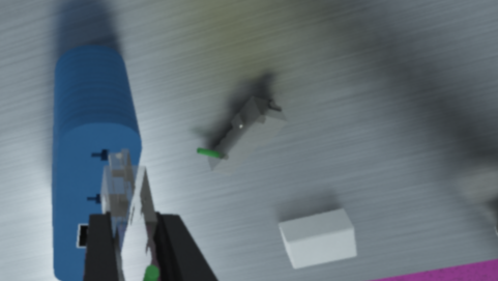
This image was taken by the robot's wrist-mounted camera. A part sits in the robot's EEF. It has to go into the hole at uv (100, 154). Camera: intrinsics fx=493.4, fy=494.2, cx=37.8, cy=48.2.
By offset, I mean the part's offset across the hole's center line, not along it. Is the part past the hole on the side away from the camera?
No

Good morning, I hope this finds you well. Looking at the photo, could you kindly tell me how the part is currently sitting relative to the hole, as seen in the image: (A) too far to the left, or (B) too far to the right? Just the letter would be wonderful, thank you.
B

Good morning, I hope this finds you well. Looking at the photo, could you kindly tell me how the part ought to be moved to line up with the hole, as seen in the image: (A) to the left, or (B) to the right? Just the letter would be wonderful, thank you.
A

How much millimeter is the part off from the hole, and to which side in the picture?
4.3 mm to the right
